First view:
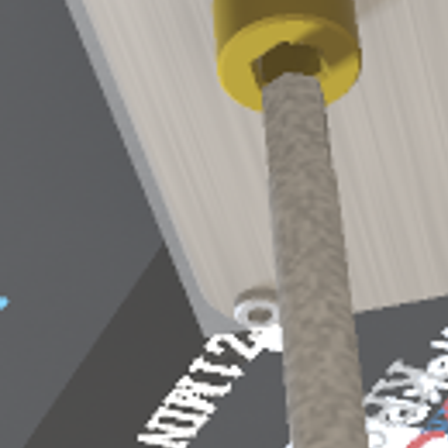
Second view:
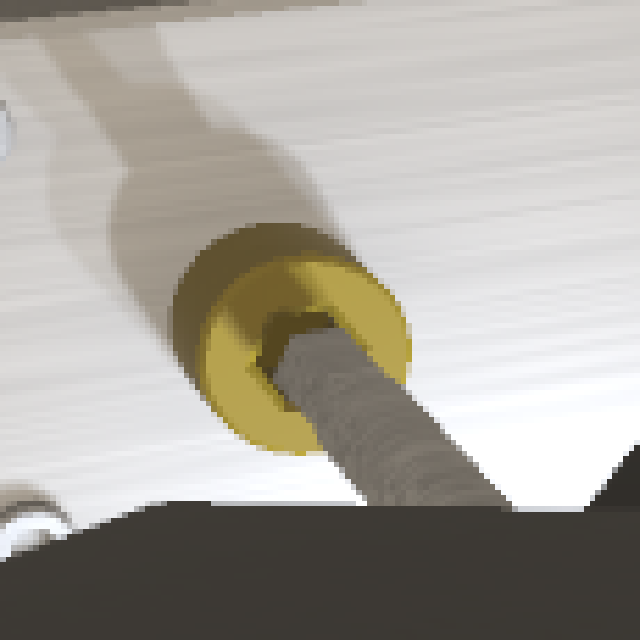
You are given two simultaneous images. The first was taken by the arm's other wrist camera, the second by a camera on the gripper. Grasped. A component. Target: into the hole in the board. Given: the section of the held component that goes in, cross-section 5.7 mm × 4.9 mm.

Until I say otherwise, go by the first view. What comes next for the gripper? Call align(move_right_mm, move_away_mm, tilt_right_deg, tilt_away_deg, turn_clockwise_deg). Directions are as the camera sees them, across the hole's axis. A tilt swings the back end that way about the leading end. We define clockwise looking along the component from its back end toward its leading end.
align(0.0, -0.1, 0, 0, 0)
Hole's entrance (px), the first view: (290, 69)
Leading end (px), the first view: (292, 91)
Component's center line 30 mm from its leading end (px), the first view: (323, 384)
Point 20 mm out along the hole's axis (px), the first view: (309, 253)
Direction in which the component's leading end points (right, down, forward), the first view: [-0.09, -0.72, 0.69]
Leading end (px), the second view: (320, 369)
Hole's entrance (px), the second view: (307, 357)
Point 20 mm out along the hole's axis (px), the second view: (401, 462)
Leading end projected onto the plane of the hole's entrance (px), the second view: (310, 357)
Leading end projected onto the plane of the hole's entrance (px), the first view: (290, 70)
